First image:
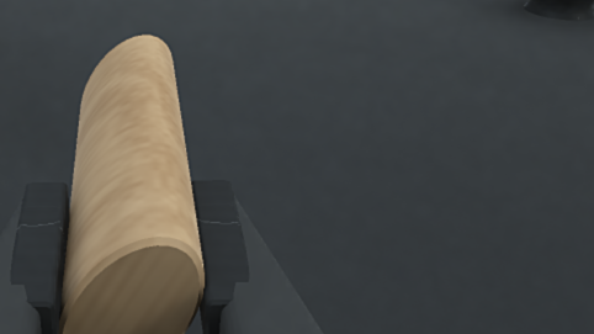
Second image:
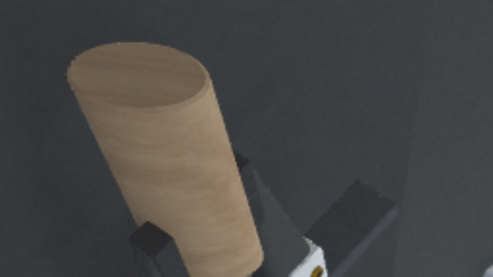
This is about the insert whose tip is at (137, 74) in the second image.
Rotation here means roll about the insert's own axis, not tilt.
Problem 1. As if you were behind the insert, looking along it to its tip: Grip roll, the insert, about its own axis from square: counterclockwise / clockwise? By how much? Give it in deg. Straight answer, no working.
27° clockwise
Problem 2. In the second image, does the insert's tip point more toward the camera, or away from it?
toward
